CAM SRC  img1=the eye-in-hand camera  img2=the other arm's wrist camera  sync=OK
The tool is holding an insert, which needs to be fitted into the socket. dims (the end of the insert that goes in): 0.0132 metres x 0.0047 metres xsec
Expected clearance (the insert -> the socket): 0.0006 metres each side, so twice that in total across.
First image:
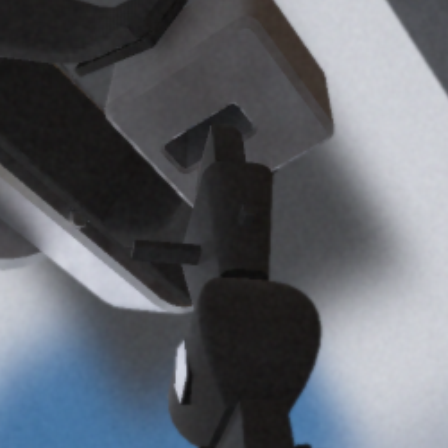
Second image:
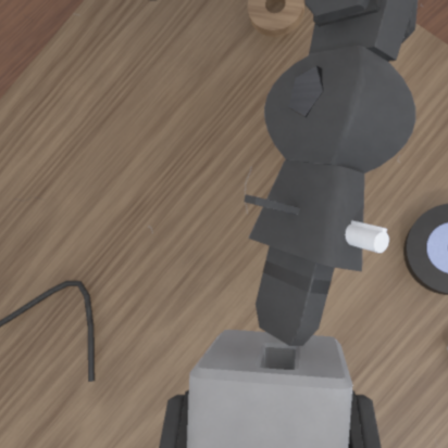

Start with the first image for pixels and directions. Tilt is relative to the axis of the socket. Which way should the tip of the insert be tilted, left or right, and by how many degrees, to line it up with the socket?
Right, 5.6 degrees
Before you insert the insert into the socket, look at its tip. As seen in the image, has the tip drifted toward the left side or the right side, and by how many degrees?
The left side, 5.6 degrees
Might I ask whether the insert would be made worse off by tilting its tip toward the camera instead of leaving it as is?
Yes
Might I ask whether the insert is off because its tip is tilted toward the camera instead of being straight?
Yes
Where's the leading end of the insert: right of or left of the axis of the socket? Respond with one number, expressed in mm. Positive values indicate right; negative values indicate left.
1.2
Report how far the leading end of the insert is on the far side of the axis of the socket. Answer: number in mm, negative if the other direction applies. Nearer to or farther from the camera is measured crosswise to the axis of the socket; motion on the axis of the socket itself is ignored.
-1.0
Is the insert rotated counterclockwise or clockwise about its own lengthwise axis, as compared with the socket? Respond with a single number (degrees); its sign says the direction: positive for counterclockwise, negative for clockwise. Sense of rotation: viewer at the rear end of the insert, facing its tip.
41.7
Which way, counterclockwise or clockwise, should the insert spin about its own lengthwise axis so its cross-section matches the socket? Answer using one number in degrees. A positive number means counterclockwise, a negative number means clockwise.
-41.7
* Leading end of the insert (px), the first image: (215, 145)
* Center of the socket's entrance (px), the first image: (208, 139)
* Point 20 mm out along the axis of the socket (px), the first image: (204, 219)
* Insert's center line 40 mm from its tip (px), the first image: (240, 367)
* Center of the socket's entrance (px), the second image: (279, 355)
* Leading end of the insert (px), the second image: (280, 336)
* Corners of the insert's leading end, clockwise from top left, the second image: (258, 327), (272, 327), (303, 346), (289, 346)
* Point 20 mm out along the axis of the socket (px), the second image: (285, 242)
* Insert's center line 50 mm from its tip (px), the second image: (351, 50)
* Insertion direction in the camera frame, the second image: [-0.05, 0.99, 0.11]
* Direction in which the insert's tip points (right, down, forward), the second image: [-0.23, 0.96, 0.14]
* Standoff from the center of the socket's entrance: 3.0 mm
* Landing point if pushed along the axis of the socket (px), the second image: (279, 352)
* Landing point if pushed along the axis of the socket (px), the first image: (216, 134)
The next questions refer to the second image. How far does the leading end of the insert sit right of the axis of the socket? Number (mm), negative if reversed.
0.0
